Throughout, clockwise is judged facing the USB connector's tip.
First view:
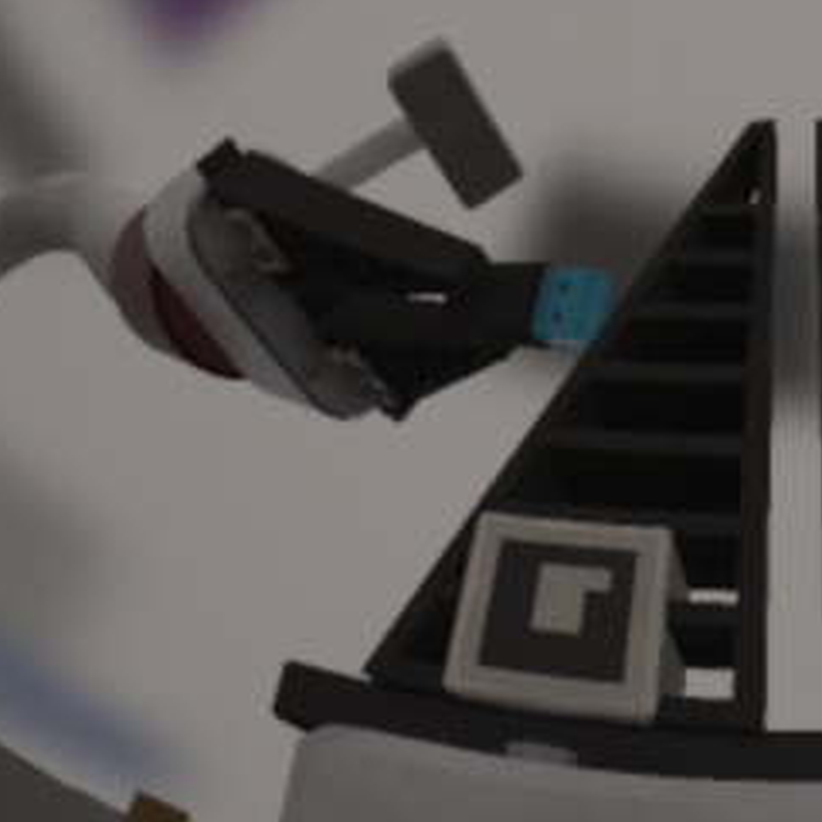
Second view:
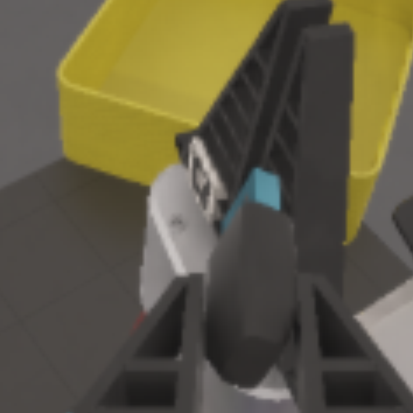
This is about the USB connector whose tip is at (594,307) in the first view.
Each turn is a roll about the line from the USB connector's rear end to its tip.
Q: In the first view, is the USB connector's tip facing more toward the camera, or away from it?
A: Toward

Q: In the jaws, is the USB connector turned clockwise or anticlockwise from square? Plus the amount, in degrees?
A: Anticlockwise, 27.2°
